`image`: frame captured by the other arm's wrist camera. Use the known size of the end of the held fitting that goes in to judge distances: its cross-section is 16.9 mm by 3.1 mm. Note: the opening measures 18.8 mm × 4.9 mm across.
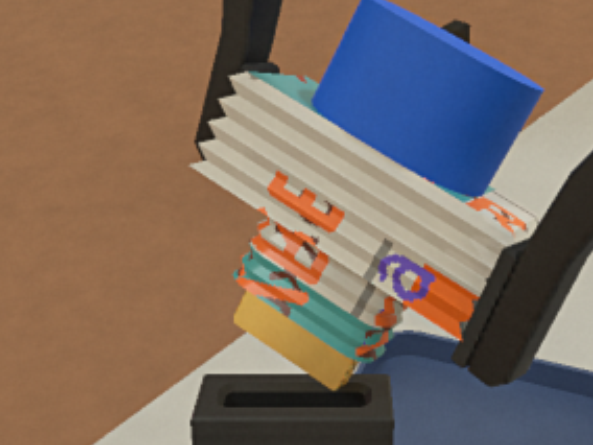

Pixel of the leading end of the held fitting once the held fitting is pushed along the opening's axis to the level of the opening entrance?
(288, 401)
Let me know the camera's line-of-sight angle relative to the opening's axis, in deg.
61 deg
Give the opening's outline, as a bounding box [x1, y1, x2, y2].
[223, 385, 364, 404]
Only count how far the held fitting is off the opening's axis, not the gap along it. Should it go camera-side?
No.
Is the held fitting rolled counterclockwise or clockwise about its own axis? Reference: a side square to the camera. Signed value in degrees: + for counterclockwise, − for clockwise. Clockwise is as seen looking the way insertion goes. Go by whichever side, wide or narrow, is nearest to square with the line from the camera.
-14
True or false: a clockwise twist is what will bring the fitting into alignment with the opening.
False
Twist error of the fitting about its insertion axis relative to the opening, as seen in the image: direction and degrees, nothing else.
clockwise 24°
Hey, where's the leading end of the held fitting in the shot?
(287, 353)
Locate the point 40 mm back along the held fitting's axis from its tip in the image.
(437, 73)
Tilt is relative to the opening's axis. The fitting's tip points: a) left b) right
a
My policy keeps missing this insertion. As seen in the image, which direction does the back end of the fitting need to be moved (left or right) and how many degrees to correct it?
Left, 27 degrees
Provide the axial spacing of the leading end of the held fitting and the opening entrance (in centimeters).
0.70 cm
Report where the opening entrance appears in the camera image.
(294, 394)
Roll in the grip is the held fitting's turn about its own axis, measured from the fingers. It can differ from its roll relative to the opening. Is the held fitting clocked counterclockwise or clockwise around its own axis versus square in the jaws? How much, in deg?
Counterclockwise, 15 deg
